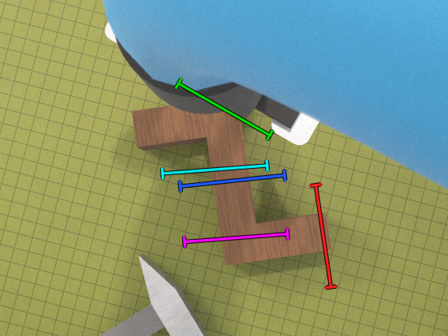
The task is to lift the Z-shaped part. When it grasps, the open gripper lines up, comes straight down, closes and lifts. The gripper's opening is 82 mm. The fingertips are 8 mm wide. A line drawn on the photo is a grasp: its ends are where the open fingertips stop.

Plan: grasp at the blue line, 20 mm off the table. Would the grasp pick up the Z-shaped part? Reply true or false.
true
